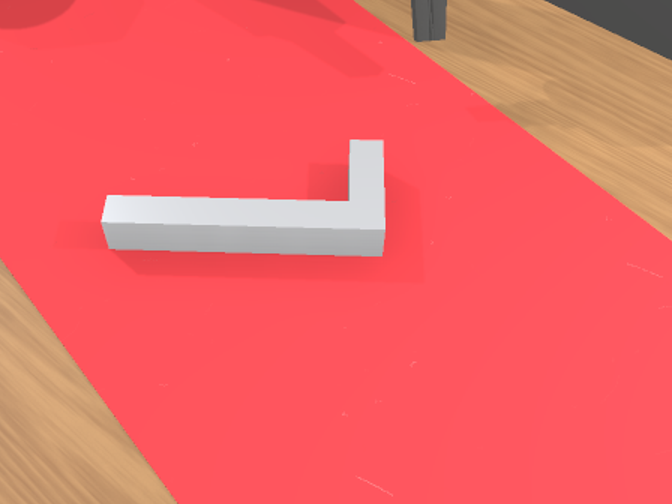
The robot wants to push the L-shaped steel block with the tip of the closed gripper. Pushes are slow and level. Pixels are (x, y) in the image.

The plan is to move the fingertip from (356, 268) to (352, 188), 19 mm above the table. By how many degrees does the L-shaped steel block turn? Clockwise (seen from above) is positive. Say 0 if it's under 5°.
-27
